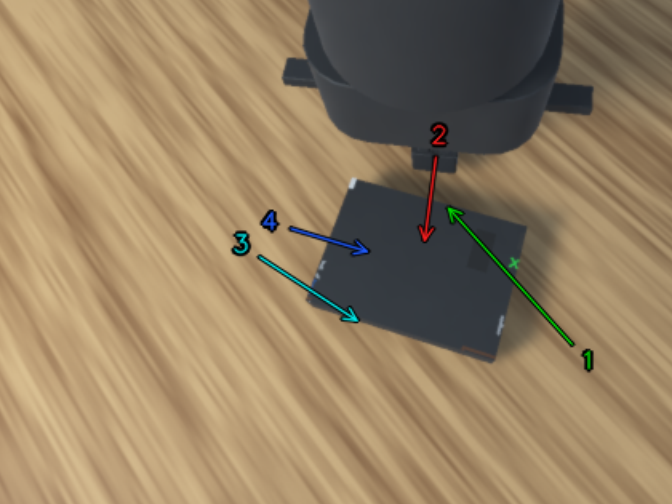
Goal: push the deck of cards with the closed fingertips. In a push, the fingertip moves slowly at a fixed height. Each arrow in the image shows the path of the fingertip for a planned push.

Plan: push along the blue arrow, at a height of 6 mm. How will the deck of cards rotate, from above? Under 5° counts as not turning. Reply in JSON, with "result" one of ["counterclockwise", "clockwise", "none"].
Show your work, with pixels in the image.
The push goes from [290, 228] to [367, 251].
In the image, it goes mostly right.
The center of mass is at [419, 267].
The push's line passes through the center of mass.
Pushing right, through the center of mass, slides it with almost no turn.
Answer: {"result": "none"}
